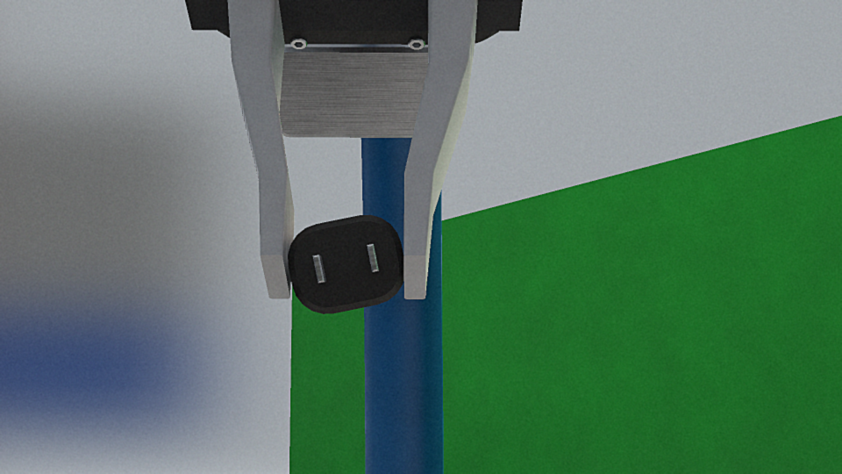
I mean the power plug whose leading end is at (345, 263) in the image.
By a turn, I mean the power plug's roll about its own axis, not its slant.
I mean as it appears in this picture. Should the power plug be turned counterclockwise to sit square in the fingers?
No

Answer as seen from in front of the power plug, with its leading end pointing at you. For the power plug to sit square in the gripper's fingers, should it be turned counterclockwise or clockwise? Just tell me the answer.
Clockwise
